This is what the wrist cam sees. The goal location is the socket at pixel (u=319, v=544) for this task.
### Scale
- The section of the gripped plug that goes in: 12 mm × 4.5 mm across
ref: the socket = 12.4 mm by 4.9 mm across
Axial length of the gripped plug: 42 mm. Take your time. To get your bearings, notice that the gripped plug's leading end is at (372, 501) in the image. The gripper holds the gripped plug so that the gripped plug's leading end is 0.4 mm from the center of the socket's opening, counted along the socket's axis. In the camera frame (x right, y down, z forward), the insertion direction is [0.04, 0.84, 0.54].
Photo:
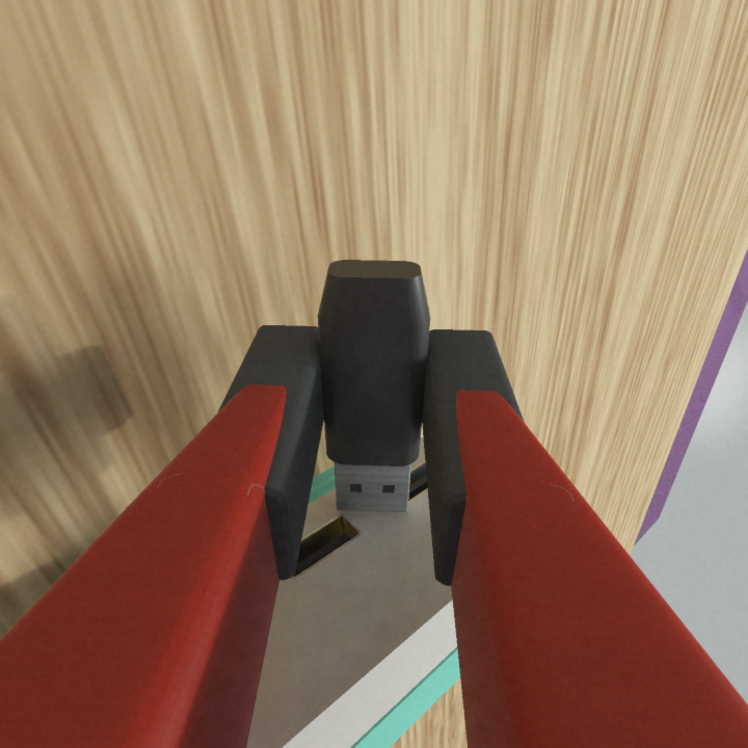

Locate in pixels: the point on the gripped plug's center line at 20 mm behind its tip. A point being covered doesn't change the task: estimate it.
(373, 409)
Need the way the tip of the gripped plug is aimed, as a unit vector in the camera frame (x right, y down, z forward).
[-0.01, 0.83, 0.55]
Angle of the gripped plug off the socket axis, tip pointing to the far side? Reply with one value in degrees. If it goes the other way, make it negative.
1
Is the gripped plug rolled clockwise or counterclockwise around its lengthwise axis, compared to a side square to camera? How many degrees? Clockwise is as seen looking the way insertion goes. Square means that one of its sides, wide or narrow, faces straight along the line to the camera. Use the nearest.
1° clockwise
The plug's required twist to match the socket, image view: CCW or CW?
CCW
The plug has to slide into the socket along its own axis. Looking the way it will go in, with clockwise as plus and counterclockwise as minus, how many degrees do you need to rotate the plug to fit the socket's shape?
-40°
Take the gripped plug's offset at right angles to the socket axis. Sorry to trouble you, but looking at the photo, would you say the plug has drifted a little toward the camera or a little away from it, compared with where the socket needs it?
away
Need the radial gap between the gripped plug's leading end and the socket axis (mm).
11.7
